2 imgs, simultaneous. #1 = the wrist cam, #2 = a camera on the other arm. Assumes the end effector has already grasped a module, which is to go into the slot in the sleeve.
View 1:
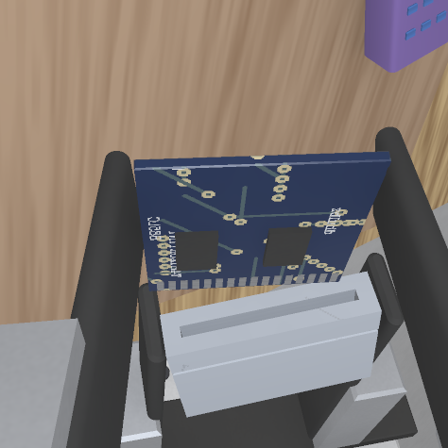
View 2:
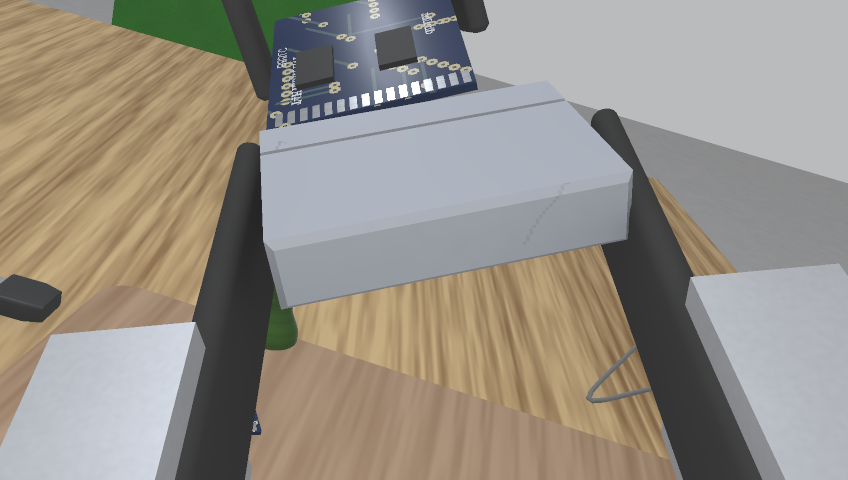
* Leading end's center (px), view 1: (244, 282)
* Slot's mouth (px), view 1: (269, 313)
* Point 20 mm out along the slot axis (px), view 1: (265, 253)
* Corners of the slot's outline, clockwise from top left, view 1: (179, 326), (355, 289), (359, 299), (181, 337)
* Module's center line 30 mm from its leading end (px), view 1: (258, 193)
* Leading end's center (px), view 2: (371, 110)
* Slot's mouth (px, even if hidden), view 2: (409, 134)
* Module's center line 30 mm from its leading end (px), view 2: (362, 23)
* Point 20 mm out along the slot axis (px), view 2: (388, 85)
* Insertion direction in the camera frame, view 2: [0.19, 0.52, -0.83]
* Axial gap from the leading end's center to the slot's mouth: 11.7 mm
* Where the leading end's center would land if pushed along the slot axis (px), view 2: (383, 141)
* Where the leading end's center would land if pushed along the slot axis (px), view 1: (249, 315)

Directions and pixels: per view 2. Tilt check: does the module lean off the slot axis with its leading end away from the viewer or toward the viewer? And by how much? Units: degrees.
Away, 7.6°

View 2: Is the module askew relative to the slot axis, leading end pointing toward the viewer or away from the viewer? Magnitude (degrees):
Away, 7.6°

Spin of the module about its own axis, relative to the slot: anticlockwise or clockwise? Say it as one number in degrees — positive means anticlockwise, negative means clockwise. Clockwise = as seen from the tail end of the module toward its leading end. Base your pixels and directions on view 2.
-6.8

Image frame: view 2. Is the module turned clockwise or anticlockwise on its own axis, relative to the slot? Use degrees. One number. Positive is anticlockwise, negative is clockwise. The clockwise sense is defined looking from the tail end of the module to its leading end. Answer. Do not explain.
-6.8

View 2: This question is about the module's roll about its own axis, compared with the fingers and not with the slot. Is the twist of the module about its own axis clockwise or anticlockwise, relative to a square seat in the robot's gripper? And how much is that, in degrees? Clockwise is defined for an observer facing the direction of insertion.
Anticlockwise, 1.1°

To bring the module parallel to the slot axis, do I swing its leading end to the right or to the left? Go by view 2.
Right

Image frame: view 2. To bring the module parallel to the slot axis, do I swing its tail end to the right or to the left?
Left

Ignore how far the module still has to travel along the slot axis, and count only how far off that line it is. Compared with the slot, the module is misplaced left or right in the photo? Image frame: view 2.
Left

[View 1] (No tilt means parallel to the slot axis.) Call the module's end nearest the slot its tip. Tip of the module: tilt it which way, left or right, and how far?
6.9° to the right

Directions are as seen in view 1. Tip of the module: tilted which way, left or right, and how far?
6.9° to the left

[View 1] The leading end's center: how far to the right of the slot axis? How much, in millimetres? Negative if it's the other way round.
-3.9

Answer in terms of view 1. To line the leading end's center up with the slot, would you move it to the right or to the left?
Right
